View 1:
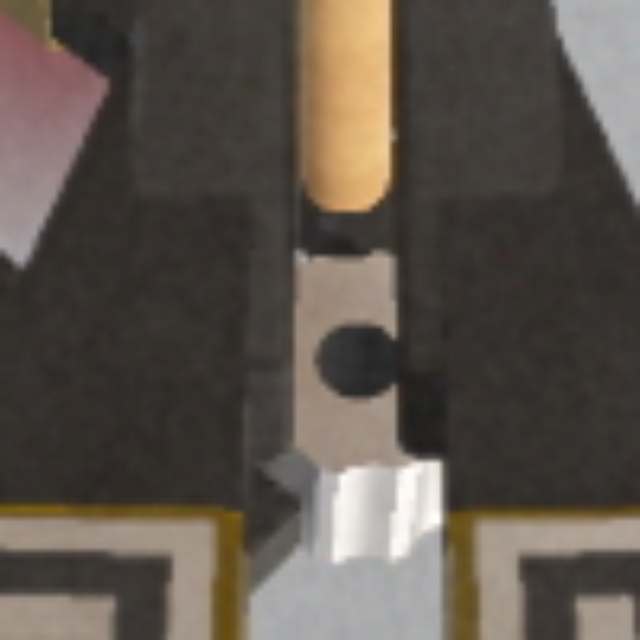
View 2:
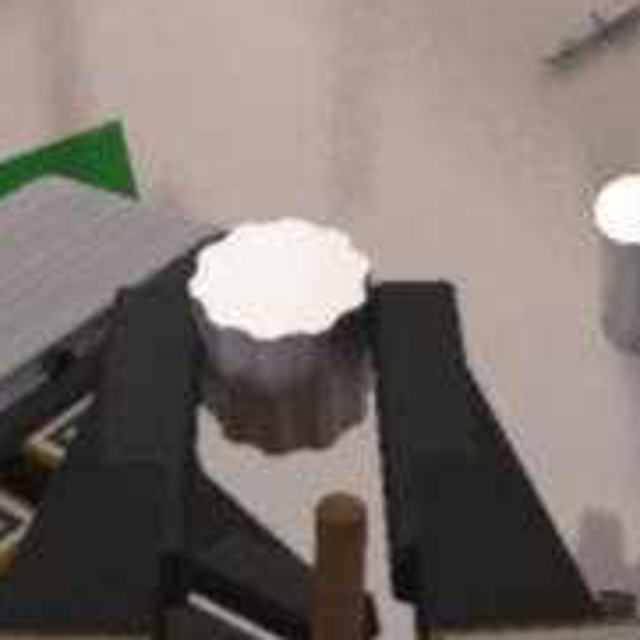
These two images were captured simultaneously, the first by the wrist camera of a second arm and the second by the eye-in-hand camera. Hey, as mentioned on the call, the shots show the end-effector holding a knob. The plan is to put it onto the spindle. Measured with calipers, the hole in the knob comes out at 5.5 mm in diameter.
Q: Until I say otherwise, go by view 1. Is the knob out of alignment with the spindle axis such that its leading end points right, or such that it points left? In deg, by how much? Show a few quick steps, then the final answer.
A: Leading end at (359, 360)
10 mm back along its center line: (353, 427)
If it were straight, that would be at (358, 425)
The difference has a component of 4.6 px left
At about 15.42 px/mm, that's 4.6 / 15.42 = 0.3 mm
Its rear end leans asin(0.3 / 10) = 2° that way, so its leading end points right
Answer: Right, 2 deg
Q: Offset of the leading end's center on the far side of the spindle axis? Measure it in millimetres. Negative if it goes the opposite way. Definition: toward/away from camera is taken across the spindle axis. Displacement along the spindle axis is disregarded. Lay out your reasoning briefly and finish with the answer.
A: View 1: leading end at (359, 360), spindle at (345, 179)
View 2: leading end at (288, 394), spindle at (341, 508)
Let g be the gap along the axis, d the offset away from view 1's camera, and s the offset to the right in view 1
s ≈ 0.9 mm
In view 1 it looks 11.4 mm out along the axis: 0.49 g - 0.87 d + 0.01 s = 11.4
In view 2 it looks -5.2 mm across the axis (right is positive): 0.79 d + 0.62 s = -5.2
Solving: g = 10.3 mm, d = -7.3 mm
Answer: -7.3
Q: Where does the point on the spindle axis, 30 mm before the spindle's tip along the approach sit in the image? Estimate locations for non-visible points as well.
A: (345, 387)
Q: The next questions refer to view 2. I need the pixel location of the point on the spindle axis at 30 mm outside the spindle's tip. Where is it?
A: (345, 269)
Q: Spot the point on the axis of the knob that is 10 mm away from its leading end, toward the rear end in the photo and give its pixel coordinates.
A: (282, 316)
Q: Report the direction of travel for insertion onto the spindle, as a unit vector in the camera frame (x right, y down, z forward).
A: [0.02, 0.85, 0.52]
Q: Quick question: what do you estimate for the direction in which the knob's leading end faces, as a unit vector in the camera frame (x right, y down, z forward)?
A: [0.06, 0.85, 0.53]
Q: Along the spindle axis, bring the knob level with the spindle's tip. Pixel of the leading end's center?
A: (289, 467)
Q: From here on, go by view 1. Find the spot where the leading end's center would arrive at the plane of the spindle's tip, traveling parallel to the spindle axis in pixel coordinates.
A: (360, 286)
